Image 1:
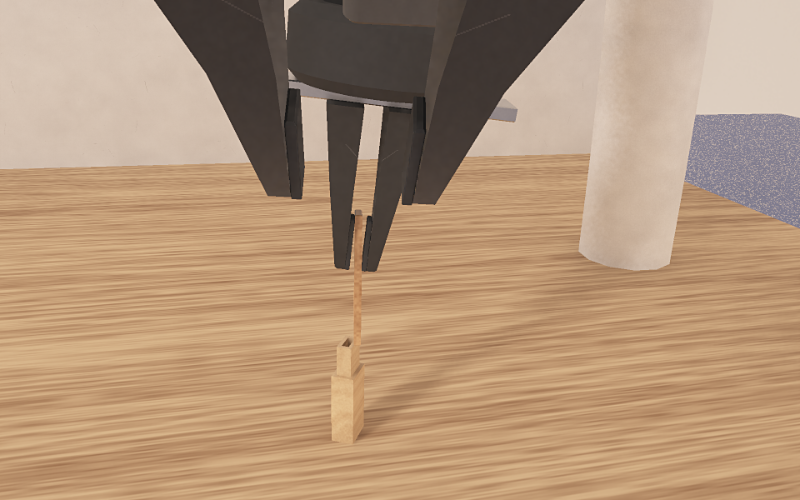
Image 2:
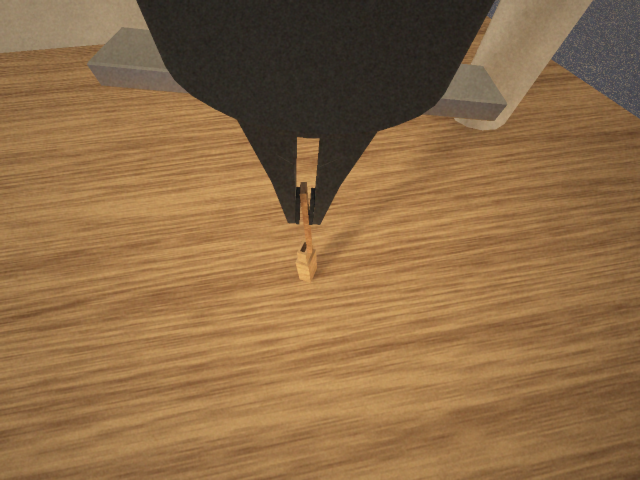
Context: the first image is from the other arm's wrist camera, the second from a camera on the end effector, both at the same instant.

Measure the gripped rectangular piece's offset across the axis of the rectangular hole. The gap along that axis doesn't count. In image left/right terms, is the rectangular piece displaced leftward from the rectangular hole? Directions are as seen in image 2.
No
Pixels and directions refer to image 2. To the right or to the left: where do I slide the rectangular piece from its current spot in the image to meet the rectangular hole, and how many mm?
To the left, 3.9 mm
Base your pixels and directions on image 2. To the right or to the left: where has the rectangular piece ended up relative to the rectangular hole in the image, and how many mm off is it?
To the right, 3.9 mm
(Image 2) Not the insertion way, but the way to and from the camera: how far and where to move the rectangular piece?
2.1 mm farther from the camera
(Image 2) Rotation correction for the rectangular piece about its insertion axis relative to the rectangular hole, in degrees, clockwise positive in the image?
+20
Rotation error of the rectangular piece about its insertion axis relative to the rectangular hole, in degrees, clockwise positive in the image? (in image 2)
-20
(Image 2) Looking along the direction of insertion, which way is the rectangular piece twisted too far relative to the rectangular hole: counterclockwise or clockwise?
counterclockwise
